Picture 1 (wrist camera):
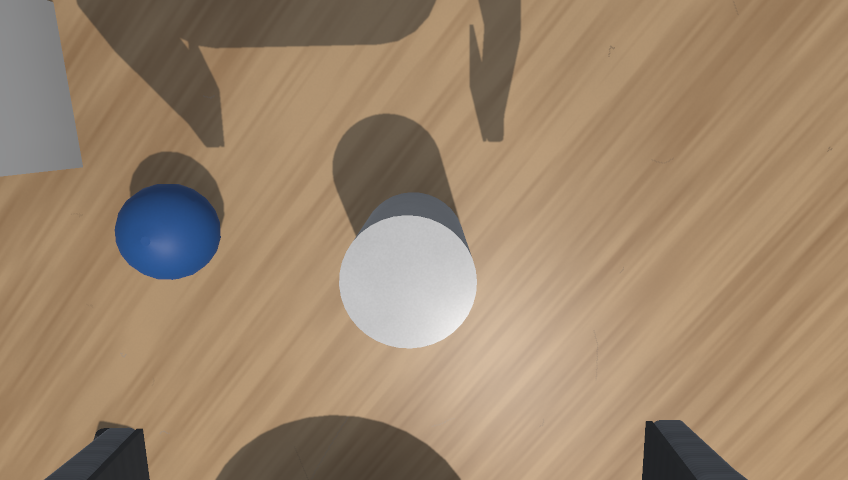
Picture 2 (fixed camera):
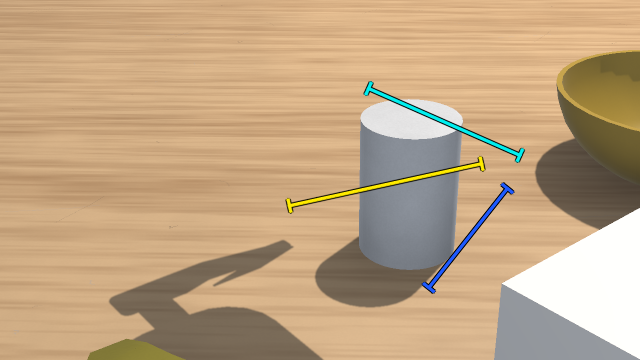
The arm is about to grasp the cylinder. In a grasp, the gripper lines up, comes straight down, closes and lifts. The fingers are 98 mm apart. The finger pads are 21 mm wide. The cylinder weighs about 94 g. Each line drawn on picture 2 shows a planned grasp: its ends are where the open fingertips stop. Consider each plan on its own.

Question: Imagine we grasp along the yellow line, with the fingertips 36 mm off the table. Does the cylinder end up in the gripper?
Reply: Yes.

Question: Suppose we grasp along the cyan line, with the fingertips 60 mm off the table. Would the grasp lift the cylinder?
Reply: Yes
